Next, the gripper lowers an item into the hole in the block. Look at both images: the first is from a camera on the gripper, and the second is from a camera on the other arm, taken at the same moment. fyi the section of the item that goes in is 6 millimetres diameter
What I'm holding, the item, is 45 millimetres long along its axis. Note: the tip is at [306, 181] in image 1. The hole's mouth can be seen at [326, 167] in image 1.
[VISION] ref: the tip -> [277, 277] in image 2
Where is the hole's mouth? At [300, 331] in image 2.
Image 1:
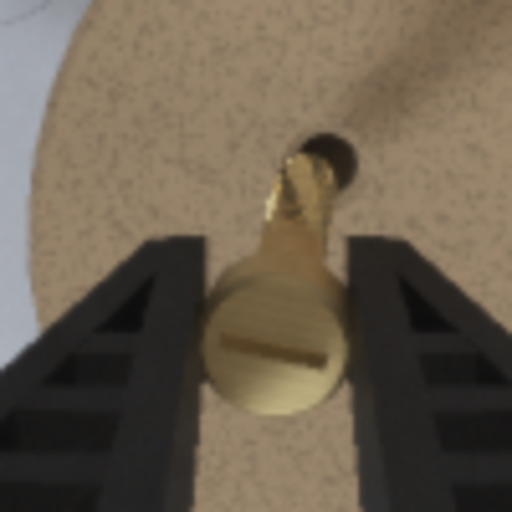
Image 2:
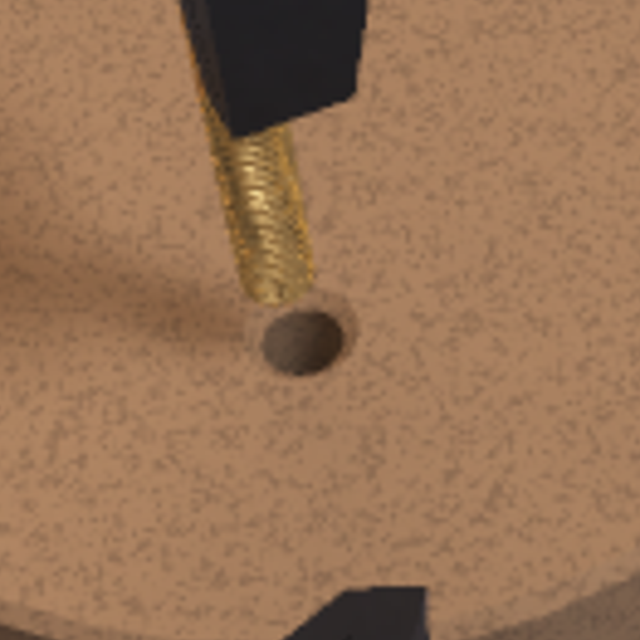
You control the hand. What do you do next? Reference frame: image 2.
Swing the item's tail end 4° further from the camera, pivoting on its tip. Shift the item 0.8 mm to the right and 2.7 mm further from the camera. Then guide it straight in.

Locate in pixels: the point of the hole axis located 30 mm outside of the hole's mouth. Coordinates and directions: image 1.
[337, 256]

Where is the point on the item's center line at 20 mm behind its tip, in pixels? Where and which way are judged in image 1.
[294, 242]

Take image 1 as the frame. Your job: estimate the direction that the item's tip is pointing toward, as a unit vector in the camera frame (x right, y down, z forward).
[0.07, -0.25, 0.97]

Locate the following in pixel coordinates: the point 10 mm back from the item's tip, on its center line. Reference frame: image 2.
[262, 198]

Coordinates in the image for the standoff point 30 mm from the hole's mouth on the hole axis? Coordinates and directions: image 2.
[245, 75]

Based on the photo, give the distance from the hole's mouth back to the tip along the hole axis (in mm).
10.8

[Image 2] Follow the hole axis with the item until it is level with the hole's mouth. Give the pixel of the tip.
[296, 359]

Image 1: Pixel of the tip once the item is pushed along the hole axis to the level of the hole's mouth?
[304, 154]

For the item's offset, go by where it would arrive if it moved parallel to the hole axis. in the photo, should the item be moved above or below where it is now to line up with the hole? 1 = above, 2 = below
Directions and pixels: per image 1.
2
